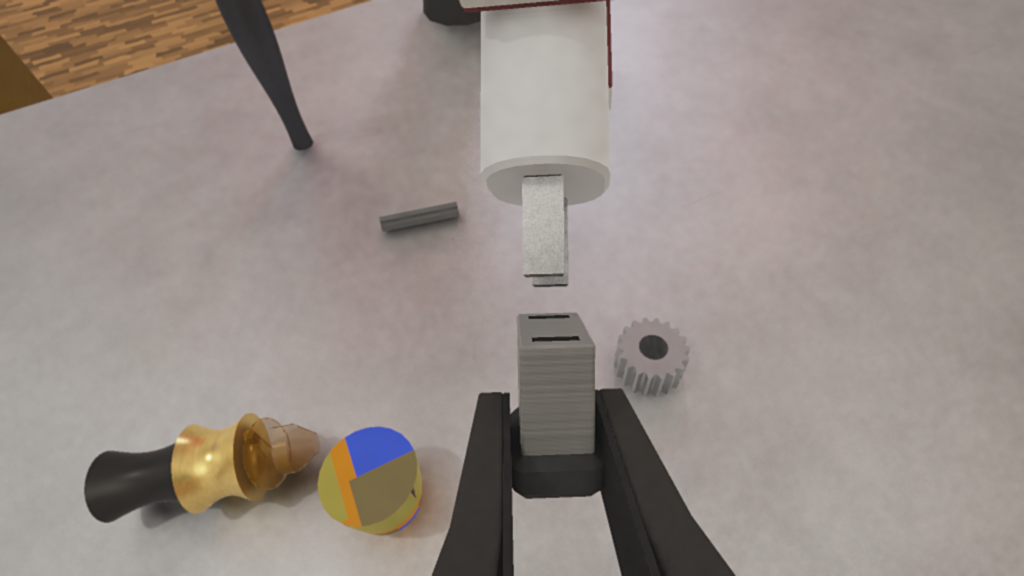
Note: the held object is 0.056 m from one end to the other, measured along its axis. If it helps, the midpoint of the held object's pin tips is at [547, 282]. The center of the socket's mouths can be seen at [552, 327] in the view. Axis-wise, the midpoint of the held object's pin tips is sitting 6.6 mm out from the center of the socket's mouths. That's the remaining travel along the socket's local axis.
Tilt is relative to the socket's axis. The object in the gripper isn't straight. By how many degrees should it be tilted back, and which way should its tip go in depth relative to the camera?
18°, tip away from the camera
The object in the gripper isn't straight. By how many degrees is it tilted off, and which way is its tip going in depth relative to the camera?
18°, tip toward the camera
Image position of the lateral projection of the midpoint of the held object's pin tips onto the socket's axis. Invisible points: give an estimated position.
[551, 286]
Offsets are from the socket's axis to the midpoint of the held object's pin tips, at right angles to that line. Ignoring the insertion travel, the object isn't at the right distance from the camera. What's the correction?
Bring it closer to the camera.
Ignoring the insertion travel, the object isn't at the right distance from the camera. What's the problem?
It's too far from the camera.
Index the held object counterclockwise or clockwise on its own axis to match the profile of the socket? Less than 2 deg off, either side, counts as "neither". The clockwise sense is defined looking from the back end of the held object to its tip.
counterclockwise
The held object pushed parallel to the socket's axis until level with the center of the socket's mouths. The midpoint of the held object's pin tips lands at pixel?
[547, 321]
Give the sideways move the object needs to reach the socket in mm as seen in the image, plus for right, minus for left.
+0.7 mm
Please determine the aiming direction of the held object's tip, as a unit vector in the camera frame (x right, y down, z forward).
[0.00, 0.99, -0.12]
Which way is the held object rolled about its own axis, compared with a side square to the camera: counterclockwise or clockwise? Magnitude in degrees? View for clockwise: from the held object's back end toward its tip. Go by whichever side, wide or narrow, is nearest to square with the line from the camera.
clockwise, 5 deg
